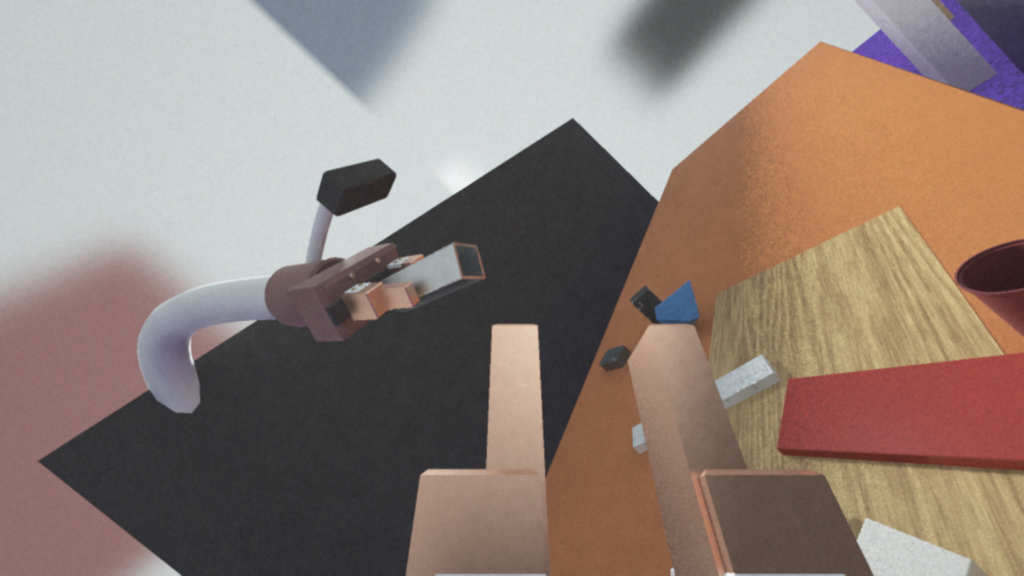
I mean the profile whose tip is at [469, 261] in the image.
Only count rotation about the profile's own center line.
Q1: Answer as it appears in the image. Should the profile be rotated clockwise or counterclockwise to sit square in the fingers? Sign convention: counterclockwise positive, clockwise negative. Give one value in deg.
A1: 28
